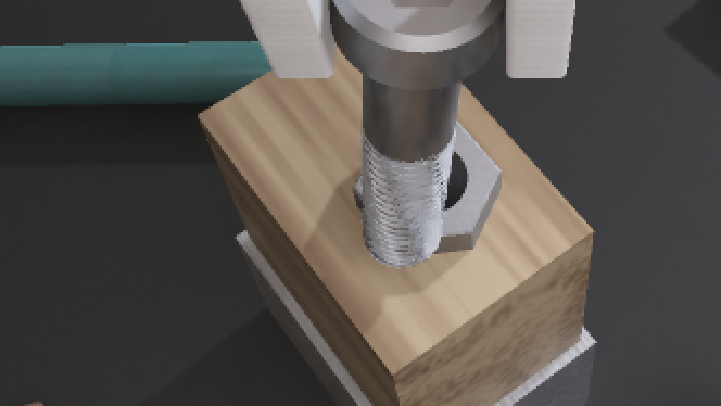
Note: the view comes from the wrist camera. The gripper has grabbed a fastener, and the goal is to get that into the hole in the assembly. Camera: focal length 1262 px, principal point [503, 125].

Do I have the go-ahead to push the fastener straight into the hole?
No. Tilt the fastener's tail end 6° left and 3° farther from the camera, pivoting on its lower end. Shift the fastener 0.50 cm right and 0.87 cm farther from the camera. Then slide it straight in.
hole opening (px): [426, 178]
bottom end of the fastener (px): [401, 232]
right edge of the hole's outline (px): [467, 172]
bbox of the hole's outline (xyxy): [385, 142, 467, 215]
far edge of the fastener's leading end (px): [396, 197]
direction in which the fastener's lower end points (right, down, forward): [-0.10, 0.48, 0.87]
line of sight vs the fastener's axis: 24°

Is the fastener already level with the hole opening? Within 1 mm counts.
yes
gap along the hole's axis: 0.08 cm
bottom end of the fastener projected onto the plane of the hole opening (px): [402, 234]
